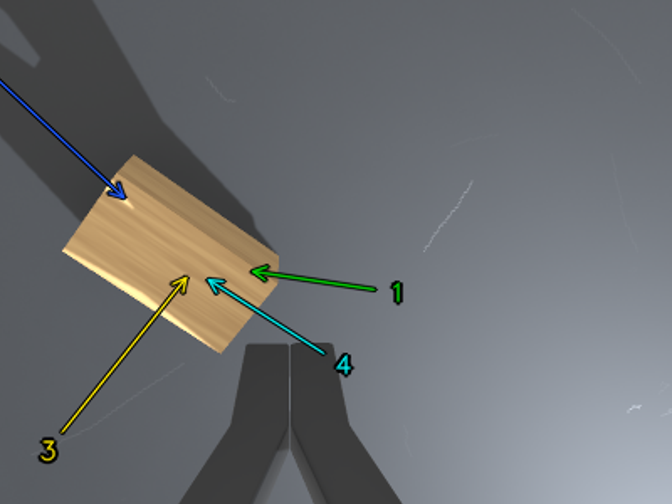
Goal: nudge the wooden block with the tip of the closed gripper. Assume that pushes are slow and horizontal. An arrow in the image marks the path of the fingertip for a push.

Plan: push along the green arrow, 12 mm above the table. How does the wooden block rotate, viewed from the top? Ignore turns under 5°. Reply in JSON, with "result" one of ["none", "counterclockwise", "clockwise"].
{"result": "none"}
